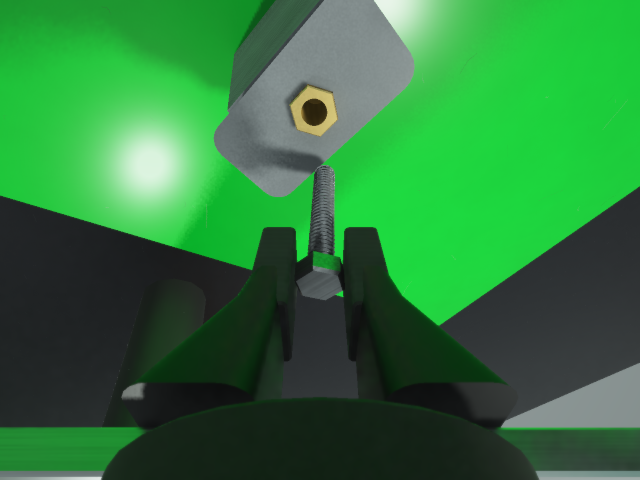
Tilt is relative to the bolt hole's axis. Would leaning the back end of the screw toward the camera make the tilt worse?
No

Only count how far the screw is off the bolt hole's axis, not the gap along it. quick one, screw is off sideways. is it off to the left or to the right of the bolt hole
to the right

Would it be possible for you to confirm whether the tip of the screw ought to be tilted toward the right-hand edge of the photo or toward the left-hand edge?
It ought to be tilted toward the left-hand edge.

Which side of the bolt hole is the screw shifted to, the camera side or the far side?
The far side, 22 mm.

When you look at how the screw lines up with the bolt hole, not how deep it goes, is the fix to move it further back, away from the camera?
No

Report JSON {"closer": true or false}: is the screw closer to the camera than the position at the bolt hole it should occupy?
{"closer": false}
